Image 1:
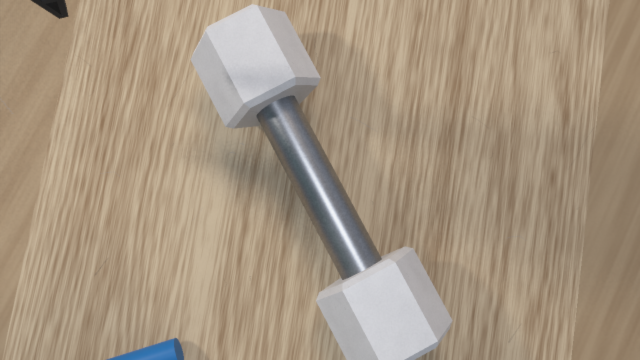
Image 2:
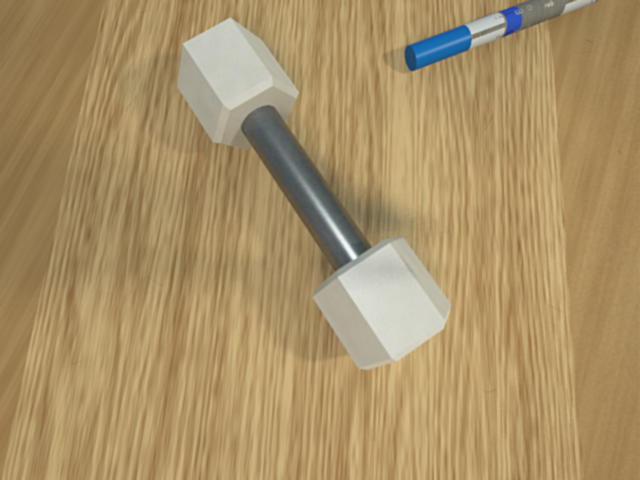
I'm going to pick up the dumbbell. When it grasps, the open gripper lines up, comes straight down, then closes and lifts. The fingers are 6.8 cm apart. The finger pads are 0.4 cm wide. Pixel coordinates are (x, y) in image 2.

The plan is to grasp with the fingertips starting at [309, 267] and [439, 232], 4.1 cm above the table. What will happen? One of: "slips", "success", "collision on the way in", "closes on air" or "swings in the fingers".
slips
